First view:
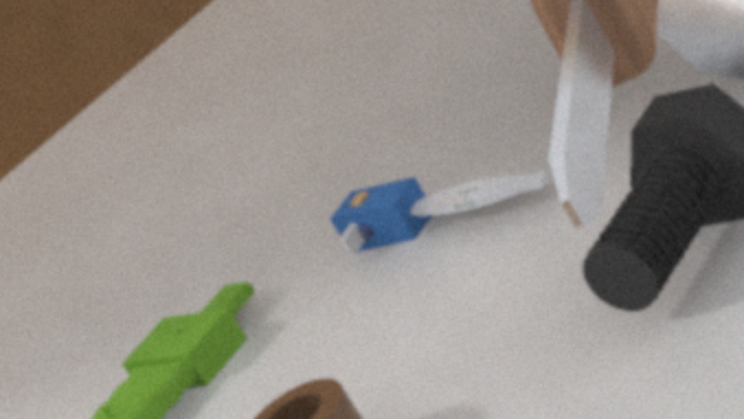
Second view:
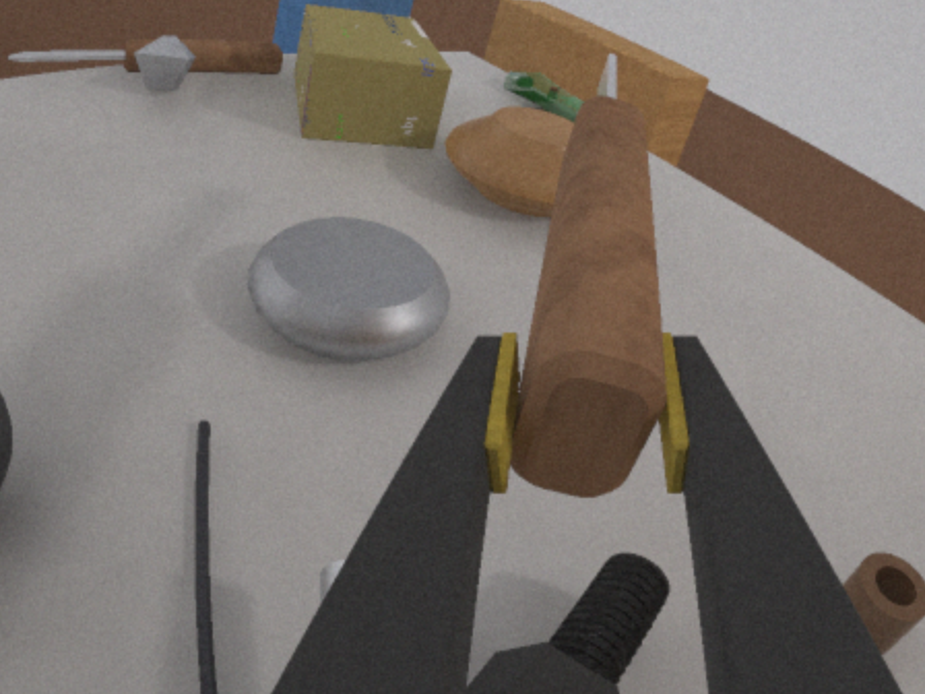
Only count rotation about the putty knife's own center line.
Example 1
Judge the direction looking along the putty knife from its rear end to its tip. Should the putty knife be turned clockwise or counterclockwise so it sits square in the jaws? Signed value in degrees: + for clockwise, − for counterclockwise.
-17
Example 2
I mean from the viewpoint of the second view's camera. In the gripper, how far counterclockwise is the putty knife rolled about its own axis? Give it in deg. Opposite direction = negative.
-17
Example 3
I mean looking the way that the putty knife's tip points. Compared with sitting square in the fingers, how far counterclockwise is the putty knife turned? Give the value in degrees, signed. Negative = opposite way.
-17
